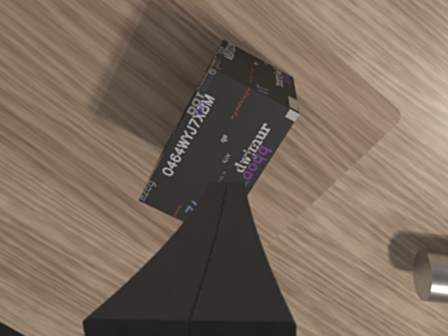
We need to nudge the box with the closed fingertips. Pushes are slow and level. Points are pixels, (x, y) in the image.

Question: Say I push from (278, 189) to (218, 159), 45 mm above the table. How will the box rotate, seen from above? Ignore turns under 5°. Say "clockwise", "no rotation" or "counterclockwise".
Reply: clockwise
